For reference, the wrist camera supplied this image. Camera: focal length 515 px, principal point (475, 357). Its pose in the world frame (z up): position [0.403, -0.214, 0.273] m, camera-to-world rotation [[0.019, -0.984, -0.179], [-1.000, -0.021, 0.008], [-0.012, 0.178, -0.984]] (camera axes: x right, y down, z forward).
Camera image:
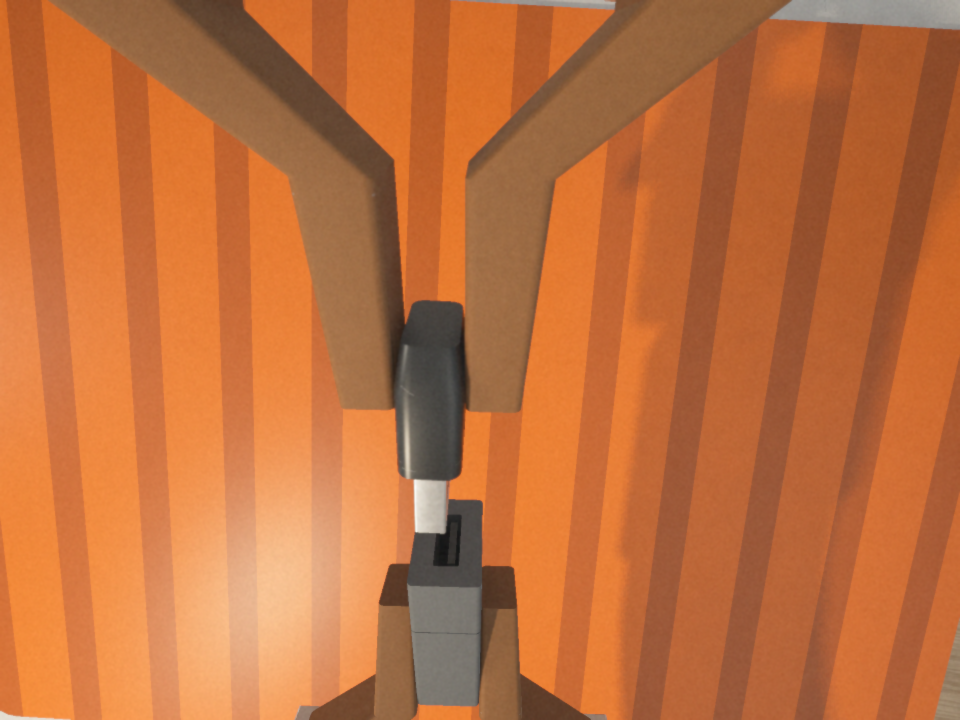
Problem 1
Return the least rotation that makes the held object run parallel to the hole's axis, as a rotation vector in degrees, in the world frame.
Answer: [-1, 0, 2]
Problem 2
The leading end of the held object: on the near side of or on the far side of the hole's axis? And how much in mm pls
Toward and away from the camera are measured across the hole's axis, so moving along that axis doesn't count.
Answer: Near side, 8.9 mm
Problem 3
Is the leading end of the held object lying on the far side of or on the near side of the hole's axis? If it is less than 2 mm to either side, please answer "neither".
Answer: Near side
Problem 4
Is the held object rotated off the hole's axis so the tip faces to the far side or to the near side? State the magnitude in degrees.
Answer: Far side, 0.4°
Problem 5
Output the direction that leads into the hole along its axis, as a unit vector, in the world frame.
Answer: [-0.94, 0.00, -0.33]
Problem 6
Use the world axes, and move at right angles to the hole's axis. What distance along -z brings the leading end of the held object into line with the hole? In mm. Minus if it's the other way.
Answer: +8.6
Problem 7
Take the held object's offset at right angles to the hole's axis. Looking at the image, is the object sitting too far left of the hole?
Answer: Yes
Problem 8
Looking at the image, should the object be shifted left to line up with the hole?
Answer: No
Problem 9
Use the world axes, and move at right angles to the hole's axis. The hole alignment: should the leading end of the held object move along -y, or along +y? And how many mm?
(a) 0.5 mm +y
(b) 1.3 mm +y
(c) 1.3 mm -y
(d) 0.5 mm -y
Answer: c
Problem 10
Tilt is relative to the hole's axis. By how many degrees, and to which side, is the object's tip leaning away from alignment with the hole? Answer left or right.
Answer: 1.8 degrees, left
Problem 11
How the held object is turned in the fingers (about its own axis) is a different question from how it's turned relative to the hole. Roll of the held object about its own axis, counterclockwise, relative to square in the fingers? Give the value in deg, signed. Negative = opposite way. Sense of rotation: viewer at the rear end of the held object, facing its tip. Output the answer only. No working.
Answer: 0.0
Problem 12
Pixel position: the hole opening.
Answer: (448, 539)
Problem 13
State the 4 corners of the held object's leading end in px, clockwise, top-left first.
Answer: (423, 475), (450, 476), (445, 534), (414, 533)
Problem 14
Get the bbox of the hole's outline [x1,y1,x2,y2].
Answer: [432, 514, 462, 566]
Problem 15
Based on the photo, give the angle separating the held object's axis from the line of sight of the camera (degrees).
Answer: 44.1°
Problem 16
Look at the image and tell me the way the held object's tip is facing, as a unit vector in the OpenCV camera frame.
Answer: [-0.04, 0.87, 0.50]
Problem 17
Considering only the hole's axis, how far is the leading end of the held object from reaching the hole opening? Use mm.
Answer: 18.5 mm
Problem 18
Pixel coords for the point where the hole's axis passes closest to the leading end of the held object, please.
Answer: (446, 463)
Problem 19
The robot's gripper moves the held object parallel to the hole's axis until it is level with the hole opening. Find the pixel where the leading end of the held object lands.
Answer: (437, 580)
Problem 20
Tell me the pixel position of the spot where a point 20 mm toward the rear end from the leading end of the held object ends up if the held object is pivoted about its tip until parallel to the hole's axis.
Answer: (429, 396)
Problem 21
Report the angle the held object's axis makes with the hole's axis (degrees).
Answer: 1.9°
